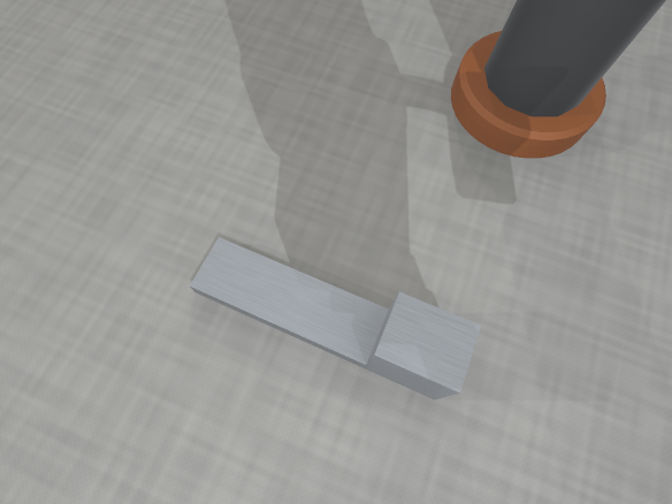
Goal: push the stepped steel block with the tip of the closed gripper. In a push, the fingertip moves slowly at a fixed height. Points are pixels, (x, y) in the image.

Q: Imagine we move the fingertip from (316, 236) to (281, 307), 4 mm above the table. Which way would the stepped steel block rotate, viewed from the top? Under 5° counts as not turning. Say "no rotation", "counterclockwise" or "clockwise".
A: counterclockwise

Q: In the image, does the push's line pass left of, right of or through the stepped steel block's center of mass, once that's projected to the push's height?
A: Left of it

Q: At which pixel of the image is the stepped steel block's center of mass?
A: (361, 327)

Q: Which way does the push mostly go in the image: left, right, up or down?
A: down
